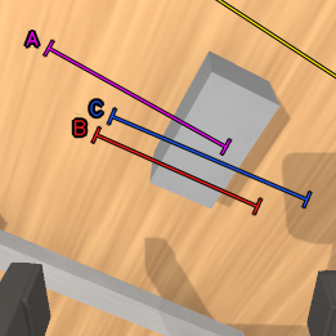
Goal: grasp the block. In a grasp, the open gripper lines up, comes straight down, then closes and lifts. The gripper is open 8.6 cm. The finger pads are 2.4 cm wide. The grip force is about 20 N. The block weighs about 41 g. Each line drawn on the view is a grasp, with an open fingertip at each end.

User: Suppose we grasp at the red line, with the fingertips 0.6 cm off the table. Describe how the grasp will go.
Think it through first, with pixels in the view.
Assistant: Open fingertips: (96, 134) and (257, 206)
Way in: clear.
The fingers overlap it by 2.1 cm from their tips.
Width at the pads: 2.9 cm
Once gripped, the pads press on it head-on.
Weight: about 41 g
Center of mass: (210, 131), 2.5 cm horizontally from the middle of where it's gripped
The pads can hold that.
Answer: It's held firmly, and lifts cleanly.
